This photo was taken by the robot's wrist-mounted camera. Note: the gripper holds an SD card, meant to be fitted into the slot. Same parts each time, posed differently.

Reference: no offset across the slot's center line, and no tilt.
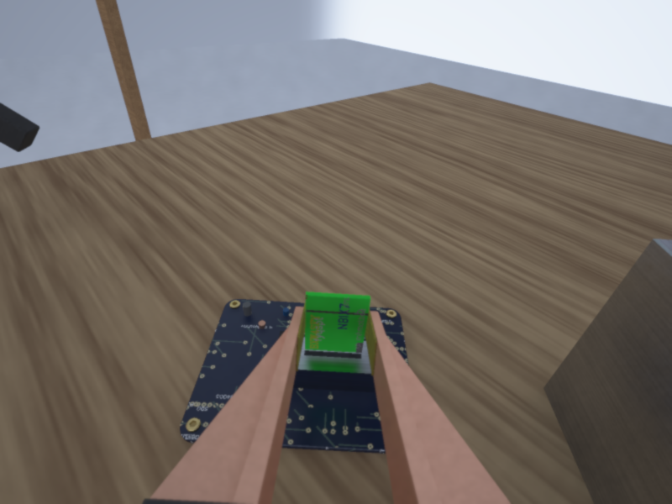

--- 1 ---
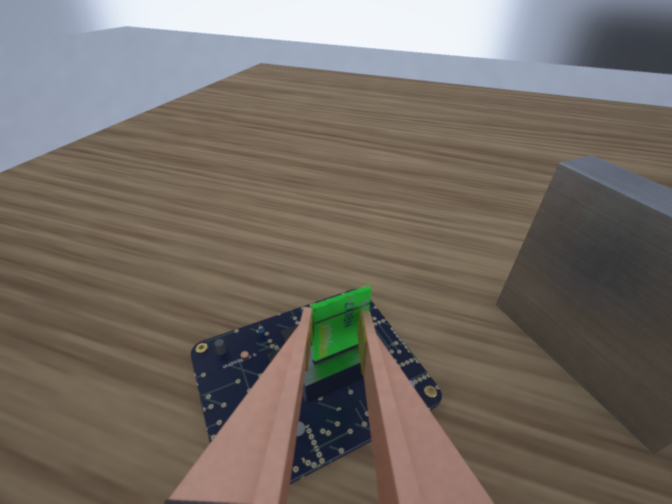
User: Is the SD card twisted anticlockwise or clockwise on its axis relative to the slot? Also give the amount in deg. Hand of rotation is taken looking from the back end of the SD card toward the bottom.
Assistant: 0°
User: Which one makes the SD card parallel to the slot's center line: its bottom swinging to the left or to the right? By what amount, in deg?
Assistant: 0°
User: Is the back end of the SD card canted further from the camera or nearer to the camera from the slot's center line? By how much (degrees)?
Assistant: 0°
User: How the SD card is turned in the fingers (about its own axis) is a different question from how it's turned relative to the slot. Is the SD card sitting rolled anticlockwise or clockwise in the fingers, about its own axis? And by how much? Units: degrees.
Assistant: Anticlockwise, 28°
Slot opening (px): (339, 352)
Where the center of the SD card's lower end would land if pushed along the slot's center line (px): (339, 352)
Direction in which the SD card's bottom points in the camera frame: [-0.03, 0.78, 0.63]
